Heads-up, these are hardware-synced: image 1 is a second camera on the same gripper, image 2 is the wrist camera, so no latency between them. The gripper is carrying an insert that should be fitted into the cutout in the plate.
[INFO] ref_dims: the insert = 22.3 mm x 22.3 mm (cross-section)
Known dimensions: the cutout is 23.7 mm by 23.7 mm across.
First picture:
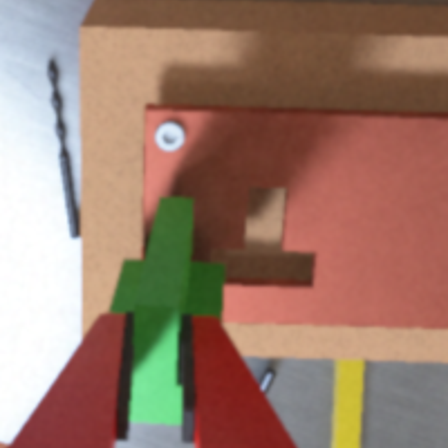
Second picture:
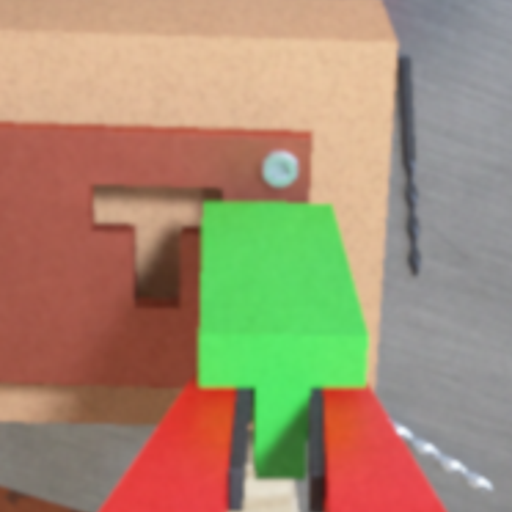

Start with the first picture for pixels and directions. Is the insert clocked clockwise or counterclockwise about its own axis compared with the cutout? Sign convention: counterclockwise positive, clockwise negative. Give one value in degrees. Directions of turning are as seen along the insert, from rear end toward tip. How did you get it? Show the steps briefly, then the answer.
Across its tip, its midline runs from [123, 243] to [226, 248]
Matched to the cutout, that would run from [123, 243] to [226, 248]
So it's rolled about 0°
Answer: 0
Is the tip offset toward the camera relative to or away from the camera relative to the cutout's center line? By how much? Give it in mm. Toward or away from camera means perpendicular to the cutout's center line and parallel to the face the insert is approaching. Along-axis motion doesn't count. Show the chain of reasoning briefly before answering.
The first picture: tip at [174, 245], cutout at [264, 238]
The second picture: tip at [266, 262], cutout at [156, 248]
Let g be the gap along the axis, d the offset away from the first picture's camera, and s the offset to the right in the first picture
s ≈ -19.8 mm
In the first picture it looks -2.9 mm out along the axis: 0.38 g + 0.92 d + 0.11 s = -2.9
In the second picture it looks -3.2 mm out along the axis: 0.37 g - 0.84 d + 0.4 s = -3.2
Solving: g = 5.7 mm, d = -3.1 mm
Answer: Toward, 3.1 mm
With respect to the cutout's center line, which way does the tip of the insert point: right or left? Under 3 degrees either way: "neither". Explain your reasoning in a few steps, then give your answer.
Tip at [174, 245]
50 mm back along its center line: [156, 354]
If it were straight, that would be at [175, 355]
The difference has a component of 18.5 px left
At about 5.84 px/mm, that's 18.5 / 5.84 = 3.2 mm
Its rear end leans asin(3.2 / 50) = 4° that way, so its tip points right
Answer: Right
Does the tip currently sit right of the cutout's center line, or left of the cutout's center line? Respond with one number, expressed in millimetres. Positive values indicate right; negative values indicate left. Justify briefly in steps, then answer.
Tip at [174, 245], cutout at [264, 238]
Gap along the axis ≈ 5.8 mm
Pushed straight in, it lands at [174, 236]
Its miss has a component of 89.1 px left
Scale that way ≈ 4.49 px/mm
Offset = 89.1 / 4.49 = 19.8 mm
Answer: -19.8
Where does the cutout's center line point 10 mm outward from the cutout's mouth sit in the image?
[268, 255]
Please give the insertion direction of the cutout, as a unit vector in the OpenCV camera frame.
[0.02, -0.40, 0.92]
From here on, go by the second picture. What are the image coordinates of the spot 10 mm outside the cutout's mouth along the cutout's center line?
[150, 269]
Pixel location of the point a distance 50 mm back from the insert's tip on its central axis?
[281, 396]
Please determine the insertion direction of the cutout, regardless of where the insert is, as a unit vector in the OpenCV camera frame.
[0.02, -0.40, 0.92]
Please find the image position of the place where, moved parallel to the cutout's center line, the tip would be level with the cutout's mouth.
[267, 251]
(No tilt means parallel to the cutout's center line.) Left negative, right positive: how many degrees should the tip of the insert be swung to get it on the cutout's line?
4°
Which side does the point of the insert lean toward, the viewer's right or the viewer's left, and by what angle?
The viewer's left, 4°
